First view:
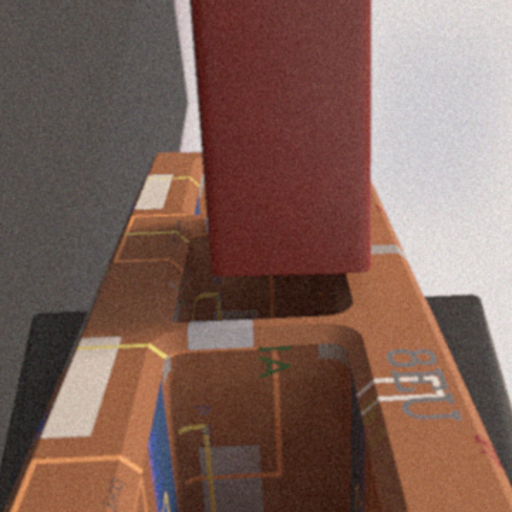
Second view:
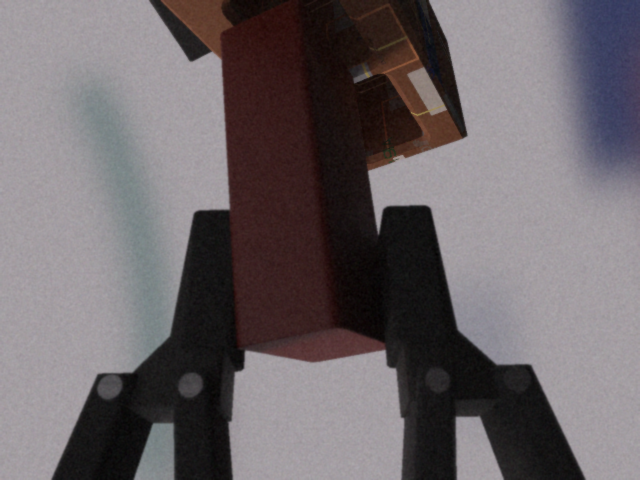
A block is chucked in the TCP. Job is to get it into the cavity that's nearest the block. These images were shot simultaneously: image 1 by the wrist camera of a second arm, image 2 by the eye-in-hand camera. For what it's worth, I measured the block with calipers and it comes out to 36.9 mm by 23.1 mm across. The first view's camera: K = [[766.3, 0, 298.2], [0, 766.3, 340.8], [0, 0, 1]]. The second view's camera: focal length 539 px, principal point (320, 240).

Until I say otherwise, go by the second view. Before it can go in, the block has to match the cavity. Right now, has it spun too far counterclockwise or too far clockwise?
clockwise

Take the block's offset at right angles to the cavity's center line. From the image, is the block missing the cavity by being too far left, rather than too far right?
Yes

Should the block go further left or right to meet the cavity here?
right

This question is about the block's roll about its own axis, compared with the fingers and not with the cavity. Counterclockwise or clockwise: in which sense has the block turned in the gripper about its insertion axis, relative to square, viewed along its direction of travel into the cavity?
Counterclockwise

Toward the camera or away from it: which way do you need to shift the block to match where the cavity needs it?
Toward

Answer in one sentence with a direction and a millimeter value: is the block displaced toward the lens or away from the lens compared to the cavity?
It is displaced 5 mm away from the lens.

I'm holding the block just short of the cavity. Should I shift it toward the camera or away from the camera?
I should shift it toward the camera.

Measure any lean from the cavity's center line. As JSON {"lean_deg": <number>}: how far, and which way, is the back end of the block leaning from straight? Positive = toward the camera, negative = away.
{"lean_deg": -5}

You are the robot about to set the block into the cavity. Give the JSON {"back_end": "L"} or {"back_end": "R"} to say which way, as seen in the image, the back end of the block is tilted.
{"back_end": "R"}
